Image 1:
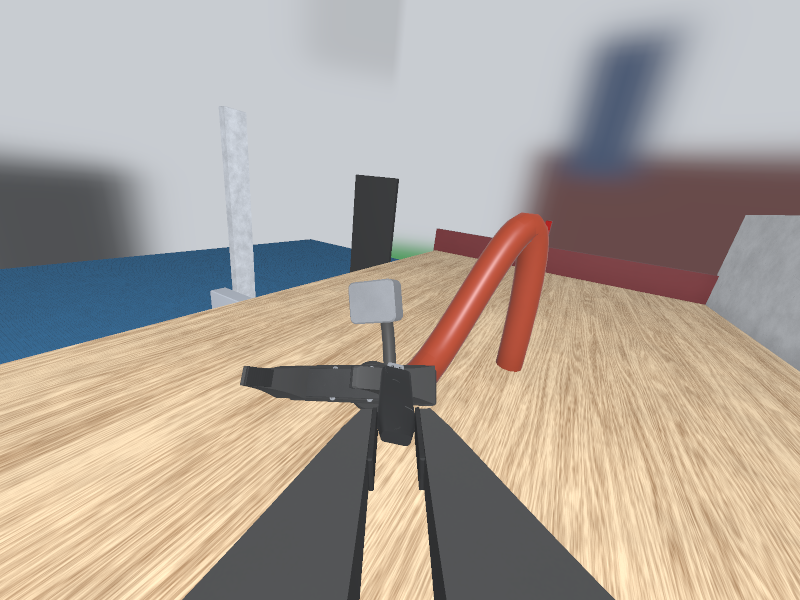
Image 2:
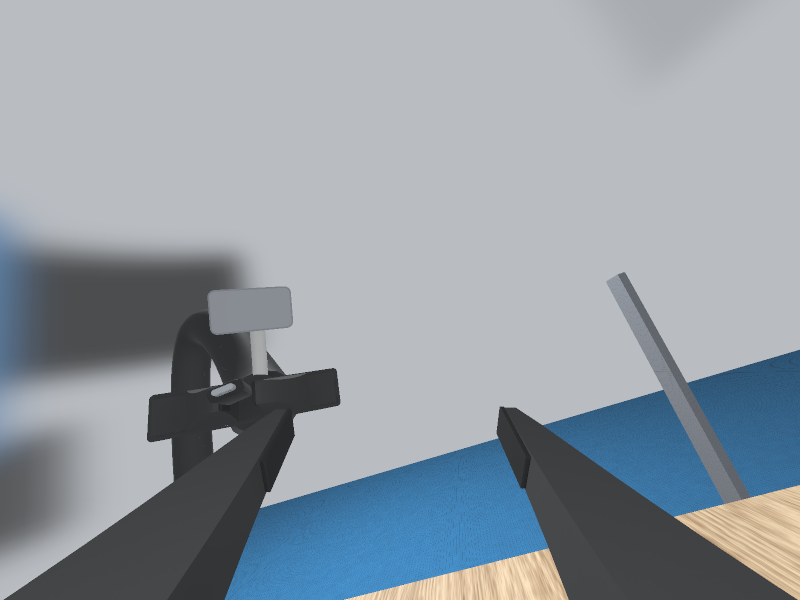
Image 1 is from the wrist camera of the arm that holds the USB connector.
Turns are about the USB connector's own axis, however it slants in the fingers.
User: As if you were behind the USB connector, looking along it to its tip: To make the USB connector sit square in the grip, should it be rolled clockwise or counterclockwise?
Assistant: Counterclockwise

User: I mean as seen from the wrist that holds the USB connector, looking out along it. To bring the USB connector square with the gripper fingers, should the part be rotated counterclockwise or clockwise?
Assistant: Counterclockwise
